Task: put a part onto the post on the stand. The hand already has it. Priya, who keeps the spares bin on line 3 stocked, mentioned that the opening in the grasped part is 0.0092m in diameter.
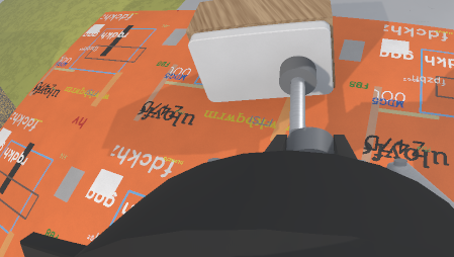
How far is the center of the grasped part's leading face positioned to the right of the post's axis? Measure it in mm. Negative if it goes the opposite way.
6.3
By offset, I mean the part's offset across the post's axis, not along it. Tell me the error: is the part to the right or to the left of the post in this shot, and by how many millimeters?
To the right, 6.3 millimeters
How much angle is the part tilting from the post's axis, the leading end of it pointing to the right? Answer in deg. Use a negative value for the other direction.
1.9
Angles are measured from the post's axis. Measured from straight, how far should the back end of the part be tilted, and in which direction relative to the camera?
3.5°, toward the camera
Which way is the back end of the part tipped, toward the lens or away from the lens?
Away from the lens
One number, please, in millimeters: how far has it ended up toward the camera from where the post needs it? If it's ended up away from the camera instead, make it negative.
+7.2 mm
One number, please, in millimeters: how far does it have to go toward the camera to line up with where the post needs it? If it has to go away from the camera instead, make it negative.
-7.2 mm
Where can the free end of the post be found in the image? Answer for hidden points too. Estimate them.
(297, 133)
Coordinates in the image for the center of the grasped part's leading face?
(310, 140)
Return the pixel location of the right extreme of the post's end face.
(305, 133)
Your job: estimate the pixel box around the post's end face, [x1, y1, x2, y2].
[289, 128, 305, 138]
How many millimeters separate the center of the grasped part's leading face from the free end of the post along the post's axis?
10.2 mm
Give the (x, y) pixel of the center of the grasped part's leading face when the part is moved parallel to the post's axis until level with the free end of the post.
(309, 124)
